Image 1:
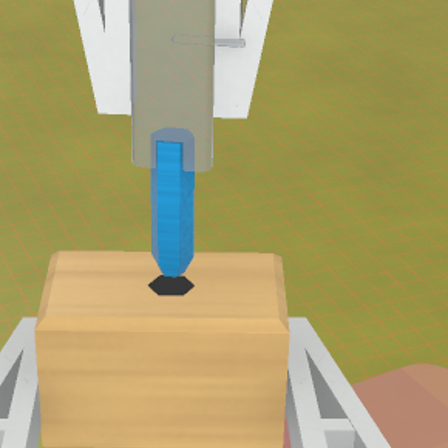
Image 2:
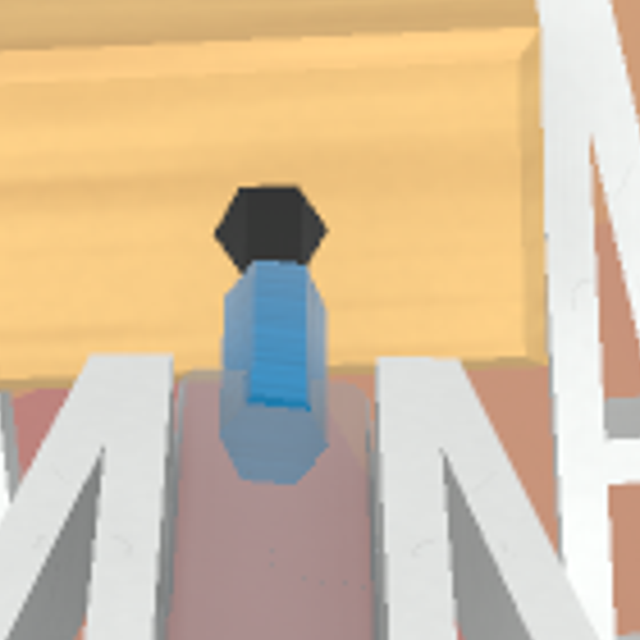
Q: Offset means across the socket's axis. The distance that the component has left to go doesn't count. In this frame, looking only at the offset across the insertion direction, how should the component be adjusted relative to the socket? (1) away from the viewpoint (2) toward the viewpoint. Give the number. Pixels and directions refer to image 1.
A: 1
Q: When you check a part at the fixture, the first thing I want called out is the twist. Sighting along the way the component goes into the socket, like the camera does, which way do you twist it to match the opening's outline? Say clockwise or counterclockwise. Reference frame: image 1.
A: counterclockwise
